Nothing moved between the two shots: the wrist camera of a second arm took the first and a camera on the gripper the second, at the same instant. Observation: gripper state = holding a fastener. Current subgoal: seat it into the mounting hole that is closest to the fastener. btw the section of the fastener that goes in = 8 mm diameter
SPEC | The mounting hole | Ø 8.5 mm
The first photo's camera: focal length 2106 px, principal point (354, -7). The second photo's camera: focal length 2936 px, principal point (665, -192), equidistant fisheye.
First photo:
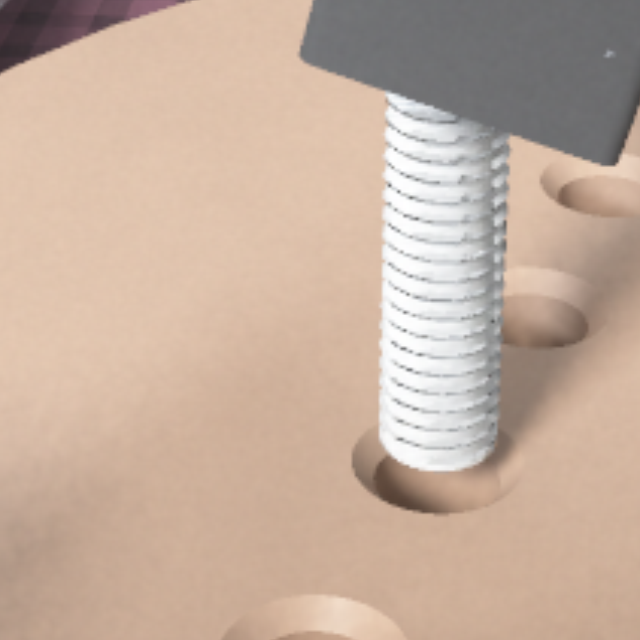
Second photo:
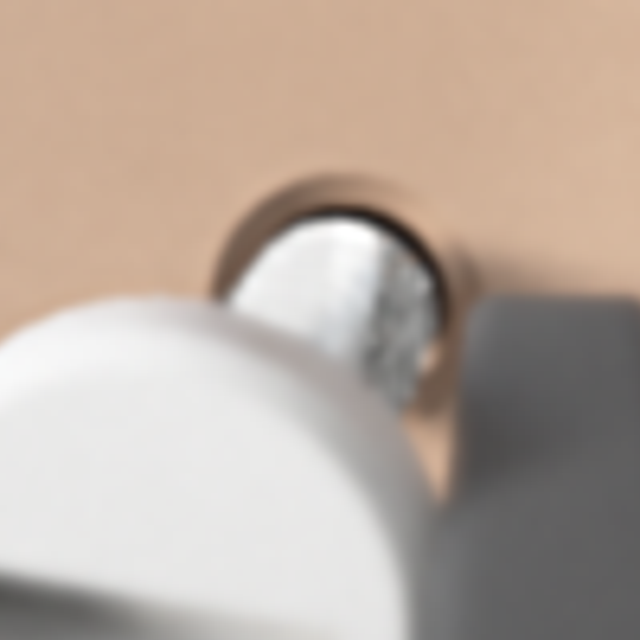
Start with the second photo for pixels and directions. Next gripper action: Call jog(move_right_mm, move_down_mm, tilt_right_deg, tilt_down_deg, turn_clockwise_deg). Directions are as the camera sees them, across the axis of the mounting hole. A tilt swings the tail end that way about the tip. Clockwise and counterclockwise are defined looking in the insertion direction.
jog(0.0, 0.0, 0, 0, 0)
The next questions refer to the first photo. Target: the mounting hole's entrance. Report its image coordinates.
(437, 460)
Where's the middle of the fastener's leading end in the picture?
(438, 439)
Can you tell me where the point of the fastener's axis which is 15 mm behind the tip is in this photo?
(444, 244)
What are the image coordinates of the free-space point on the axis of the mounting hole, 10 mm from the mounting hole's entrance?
(441, 333)
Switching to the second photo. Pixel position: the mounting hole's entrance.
(345, 309)
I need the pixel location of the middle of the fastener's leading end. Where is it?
(340, 316)
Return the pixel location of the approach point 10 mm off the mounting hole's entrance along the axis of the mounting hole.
(317, 353)
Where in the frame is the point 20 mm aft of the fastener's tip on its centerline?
(276, 414)
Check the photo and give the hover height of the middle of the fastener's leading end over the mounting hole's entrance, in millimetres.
1.7
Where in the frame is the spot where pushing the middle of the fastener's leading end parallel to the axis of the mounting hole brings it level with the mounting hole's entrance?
(344, 309)
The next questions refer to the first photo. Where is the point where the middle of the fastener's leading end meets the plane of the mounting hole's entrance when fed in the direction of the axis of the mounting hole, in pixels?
(437, 461)
